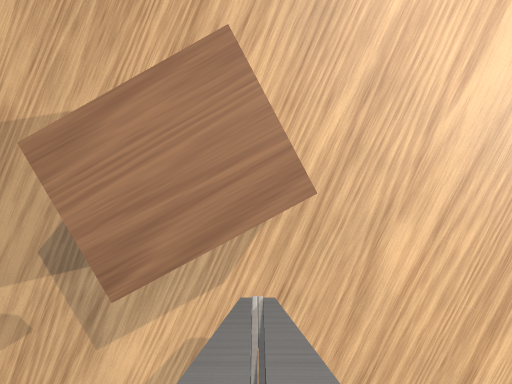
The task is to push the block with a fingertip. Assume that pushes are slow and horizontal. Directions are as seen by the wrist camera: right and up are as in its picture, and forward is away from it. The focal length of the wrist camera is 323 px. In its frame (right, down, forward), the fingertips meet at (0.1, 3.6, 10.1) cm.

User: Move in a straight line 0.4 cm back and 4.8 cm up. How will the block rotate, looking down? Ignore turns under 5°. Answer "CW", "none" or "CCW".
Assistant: CCW

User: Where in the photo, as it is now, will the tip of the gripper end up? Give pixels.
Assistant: (256, 154)

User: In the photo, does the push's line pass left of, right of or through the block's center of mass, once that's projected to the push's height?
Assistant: Right of it
